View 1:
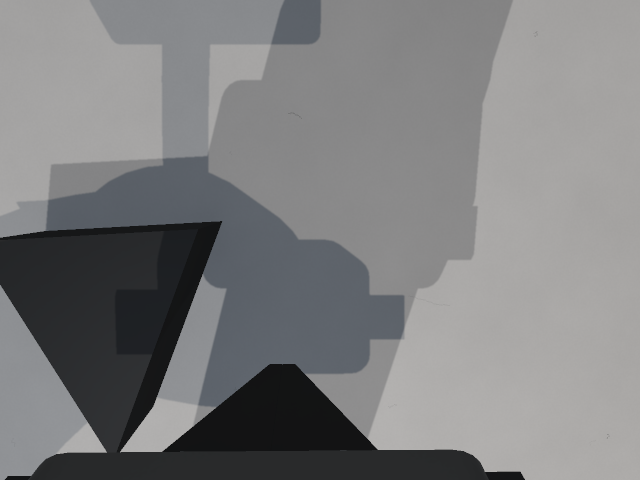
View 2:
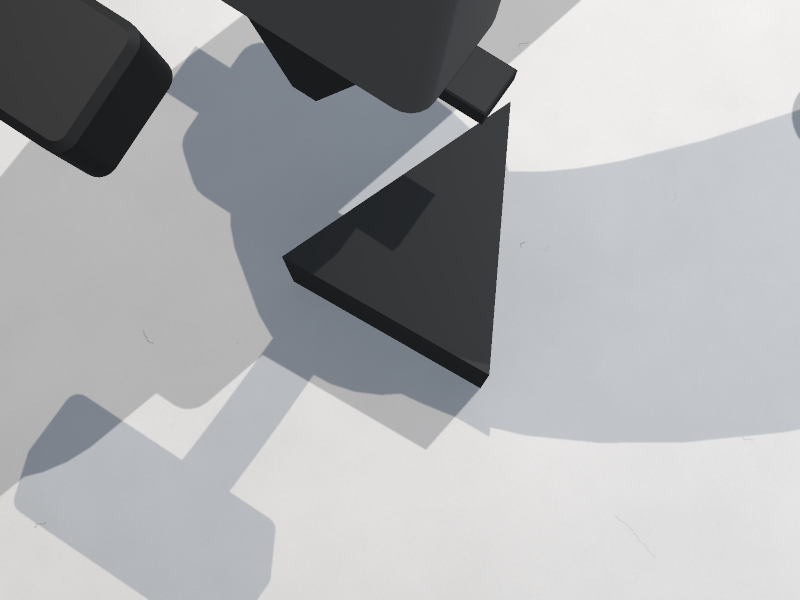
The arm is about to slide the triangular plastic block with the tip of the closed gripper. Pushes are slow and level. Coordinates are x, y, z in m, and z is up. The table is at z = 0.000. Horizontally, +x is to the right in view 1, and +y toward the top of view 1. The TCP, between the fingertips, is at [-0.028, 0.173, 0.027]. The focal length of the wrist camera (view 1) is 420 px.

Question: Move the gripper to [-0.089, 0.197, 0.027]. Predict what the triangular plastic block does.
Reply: It slides along with almost no turn.

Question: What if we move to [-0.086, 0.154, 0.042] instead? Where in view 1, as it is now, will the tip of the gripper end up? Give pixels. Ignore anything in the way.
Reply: [101, 447]

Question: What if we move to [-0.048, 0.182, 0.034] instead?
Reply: [220, 354]

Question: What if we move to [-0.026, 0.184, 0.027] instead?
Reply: [288, 341]
